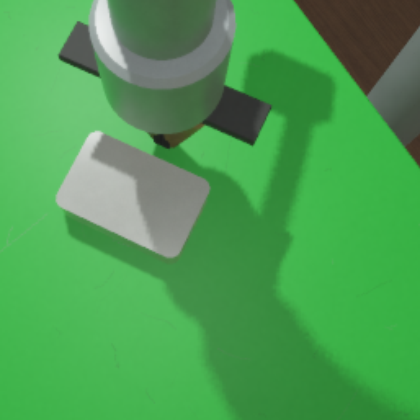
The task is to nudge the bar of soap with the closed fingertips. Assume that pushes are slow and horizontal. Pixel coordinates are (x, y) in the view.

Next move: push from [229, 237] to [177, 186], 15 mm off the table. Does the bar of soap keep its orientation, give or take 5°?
No
